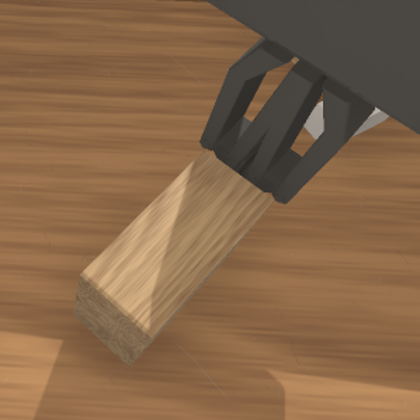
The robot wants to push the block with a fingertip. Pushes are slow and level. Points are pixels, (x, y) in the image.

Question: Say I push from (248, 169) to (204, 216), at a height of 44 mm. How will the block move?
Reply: It slides along with almost no turn.
